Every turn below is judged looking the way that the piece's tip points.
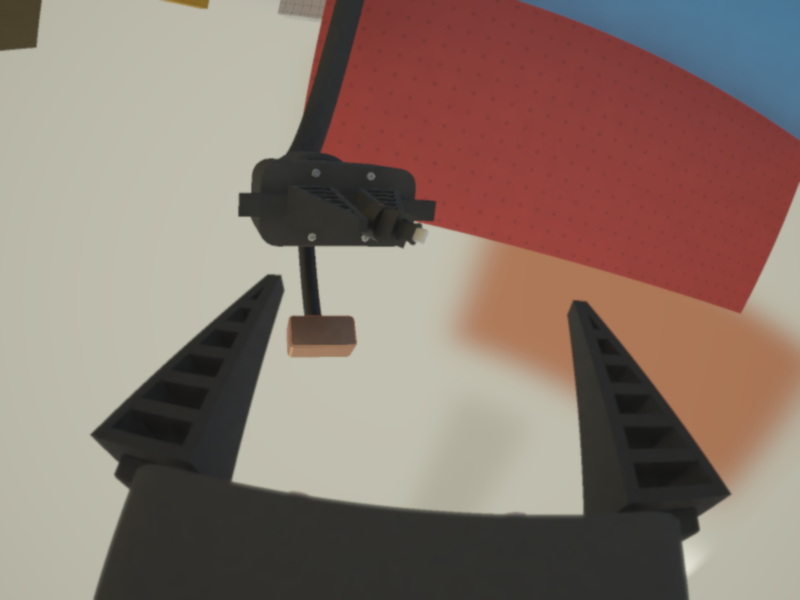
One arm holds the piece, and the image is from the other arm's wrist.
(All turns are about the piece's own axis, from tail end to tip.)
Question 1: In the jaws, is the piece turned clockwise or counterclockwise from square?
counterclockwise
